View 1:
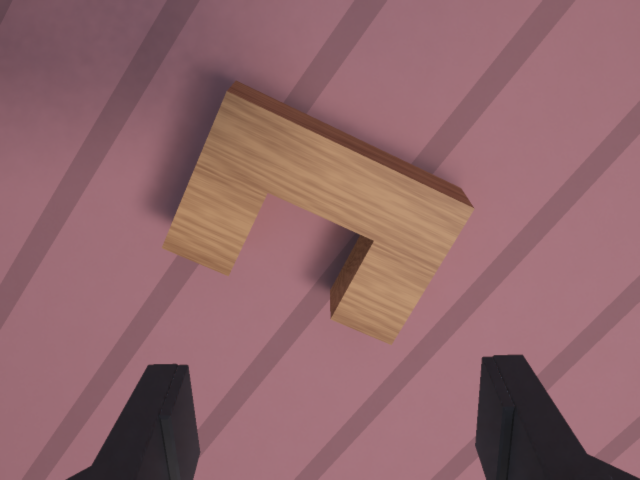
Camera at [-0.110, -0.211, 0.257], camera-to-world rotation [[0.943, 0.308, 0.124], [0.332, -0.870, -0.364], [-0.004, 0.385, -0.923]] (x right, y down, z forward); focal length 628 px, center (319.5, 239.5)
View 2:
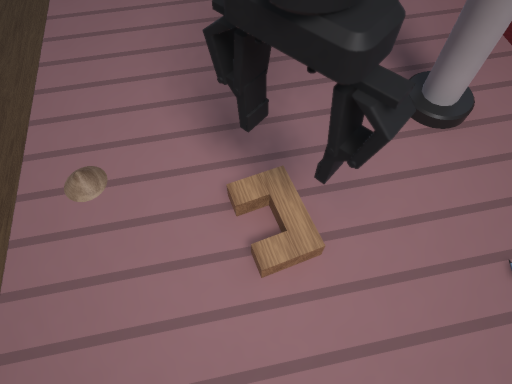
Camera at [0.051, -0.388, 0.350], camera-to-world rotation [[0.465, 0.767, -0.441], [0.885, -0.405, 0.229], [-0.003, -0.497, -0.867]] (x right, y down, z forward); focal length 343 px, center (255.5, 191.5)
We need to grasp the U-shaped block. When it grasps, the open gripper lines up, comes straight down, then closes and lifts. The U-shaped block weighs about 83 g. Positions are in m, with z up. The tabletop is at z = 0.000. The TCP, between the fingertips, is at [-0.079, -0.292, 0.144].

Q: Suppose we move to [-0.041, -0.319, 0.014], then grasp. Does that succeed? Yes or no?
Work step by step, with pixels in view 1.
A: Open fingertips: [318, 291] and [461, 287]
Their height above the table: 0.014 m
Way in: clear.
The fingers overlap it by 0.012 m from their tips.
Width at the pads: 0.040 m
Once gripped, the pads press on it head-on.
Weight: about 83 g
Center of mass: [321, 206], 0.045 m horizontally from the middle of where it's gripped
The pads can hold that.
Answer: Yes

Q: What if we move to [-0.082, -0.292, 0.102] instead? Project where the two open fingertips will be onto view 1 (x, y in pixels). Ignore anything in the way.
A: [212, 311] and [433, 305]

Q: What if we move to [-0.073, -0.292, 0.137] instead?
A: [222, 396] and [492, 389]

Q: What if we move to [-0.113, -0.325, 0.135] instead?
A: [33, 451] and [285, 445]

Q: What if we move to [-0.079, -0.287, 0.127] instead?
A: [213, 350] and [469, 343]

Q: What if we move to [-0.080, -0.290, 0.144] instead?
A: [192, 402] and [476, 395]
